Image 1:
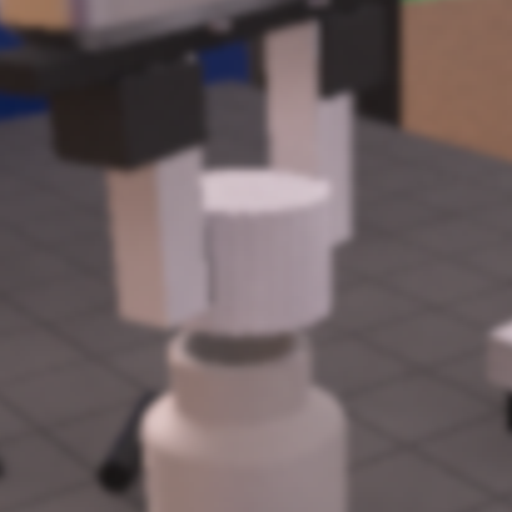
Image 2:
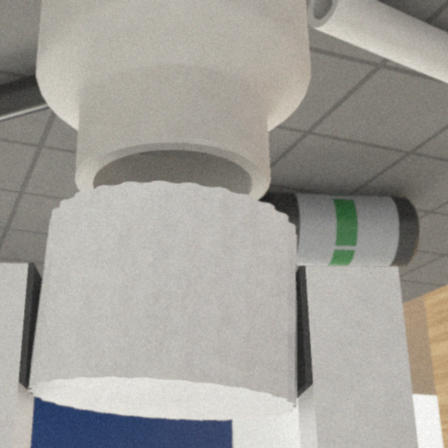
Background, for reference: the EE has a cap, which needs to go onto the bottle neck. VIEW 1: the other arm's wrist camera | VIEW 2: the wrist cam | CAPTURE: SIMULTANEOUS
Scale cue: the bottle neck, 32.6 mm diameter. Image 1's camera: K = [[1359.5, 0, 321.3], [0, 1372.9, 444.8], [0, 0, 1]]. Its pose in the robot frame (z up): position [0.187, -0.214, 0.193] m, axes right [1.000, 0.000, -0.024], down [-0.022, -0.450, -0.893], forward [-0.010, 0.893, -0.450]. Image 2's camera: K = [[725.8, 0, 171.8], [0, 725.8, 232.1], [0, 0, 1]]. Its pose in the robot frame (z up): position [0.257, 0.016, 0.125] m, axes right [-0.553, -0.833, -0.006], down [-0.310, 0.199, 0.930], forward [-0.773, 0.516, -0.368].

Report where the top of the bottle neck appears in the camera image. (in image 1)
x=239, y=342

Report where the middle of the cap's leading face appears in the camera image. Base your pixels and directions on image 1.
x=244, y=306

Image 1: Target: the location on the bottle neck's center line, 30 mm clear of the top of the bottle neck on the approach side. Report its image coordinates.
x=232, y=216

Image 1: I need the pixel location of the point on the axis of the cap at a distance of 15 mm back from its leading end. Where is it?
x=243, y=242

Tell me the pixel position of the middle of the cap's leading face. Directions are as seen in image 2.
x=172, y=233

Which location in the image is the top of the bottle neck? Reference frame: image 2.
x=172, y=187

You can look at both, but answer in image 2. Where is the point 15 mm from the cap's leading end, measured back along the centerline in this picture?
x=166, y=324

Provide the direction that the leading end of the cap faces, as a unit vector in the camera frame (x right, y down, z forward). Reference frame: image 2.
[0.06, -0.93, 0.36]

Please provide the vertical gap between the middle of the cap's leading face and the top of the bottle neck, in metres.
0.0092

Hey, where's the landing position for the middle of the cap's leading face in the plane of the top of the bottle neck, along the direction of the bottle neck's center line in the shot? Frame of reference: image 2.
x=173, y=181

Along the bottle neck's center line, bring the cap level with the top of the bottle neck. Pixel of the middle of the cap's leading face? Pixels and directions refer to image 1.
x=246, y=344

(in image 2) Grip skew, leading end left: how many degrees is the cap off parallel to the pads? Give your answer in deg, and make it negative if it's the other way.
-3

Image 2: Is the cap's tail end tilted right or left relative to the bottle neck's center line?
left

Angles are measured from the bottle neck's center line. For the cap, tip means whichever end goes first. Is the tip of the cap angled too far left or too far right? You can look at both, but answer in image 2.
Too far right

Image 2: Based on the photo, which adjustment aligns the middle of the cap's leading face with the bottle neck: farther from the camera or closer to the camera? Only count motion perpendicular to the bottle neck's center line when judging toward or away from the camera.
farther

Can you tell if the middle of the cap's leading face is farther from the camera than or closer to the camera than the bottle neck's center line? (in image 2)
closer

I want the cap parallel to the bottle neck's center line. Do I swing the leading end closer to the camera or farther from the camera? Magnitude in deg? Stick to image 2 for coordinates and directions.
0 degrees

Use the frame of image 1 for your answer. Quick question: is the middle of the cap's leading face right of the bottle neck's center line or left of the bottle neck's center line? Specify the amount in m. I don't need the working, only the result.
0.0017 m right
